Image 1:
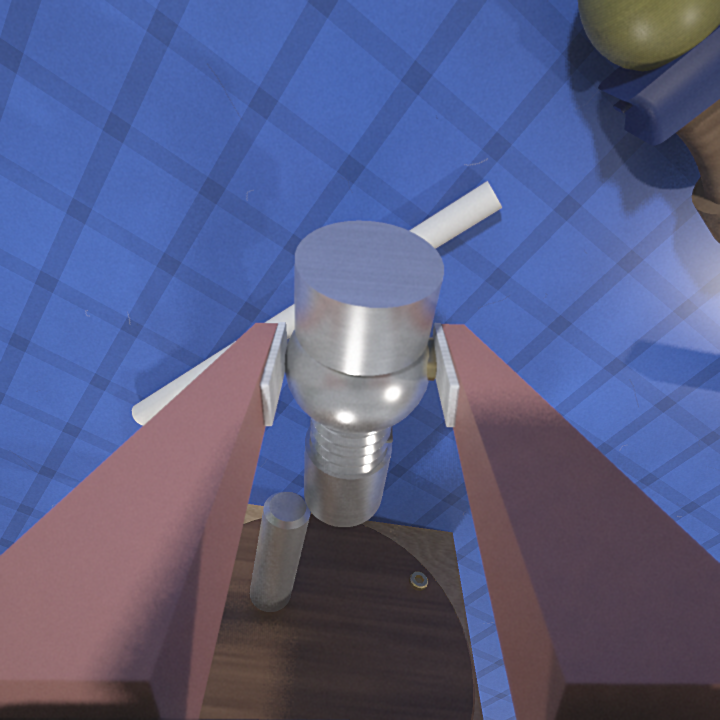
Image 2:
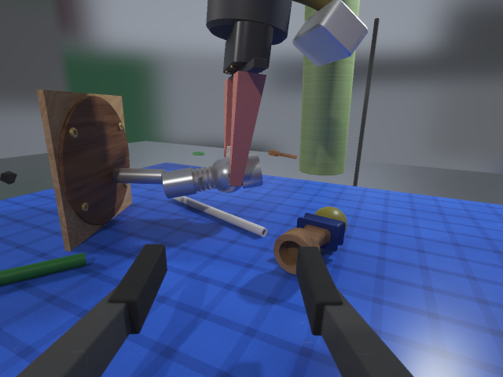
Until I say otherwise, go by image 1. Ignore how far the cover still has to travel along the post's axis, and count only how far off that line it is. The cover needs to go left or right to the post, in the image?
Left
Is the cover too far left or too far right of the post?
right
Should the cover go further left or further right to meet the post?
left
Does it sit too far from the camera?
Yes.
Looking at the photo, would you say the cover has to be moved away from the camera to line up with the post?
No
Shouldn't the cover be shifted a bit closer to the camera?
Yes
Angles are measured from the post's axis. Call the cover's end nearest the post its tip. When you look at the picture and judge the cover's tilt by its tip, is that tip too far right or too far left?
The tip is too far right.
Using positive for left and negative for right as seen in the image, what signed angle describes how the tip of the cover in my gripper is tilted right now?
-6°
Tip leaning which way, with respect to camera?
Away from the camera.
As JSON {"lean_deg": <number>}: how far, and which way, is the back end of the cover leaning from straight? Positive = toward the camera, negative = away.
{"lean_deg": 11}
